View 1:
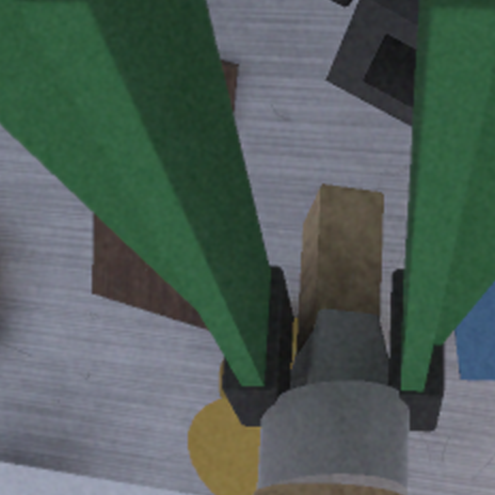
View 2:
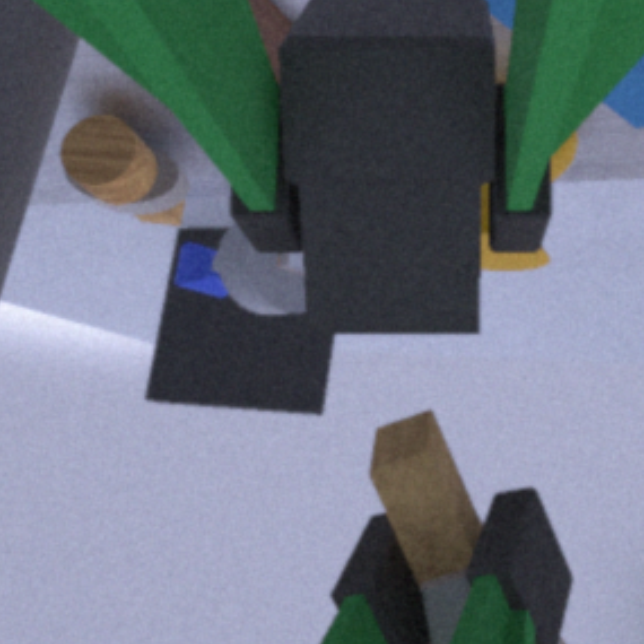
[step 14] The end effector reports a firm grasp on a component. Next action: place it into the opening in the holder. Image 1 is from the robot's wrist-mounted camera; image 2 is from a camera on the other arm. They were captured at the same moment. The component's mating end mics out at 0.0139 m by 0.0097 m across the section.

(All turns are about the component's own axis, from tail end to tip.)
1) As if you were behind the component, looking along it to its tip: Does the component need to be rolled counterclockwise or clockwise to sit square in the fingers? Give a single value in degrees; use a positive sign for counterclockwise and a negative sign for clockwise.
+15
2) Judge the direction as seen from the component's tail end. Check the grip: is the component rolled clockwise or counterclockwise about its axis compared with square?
clockwise
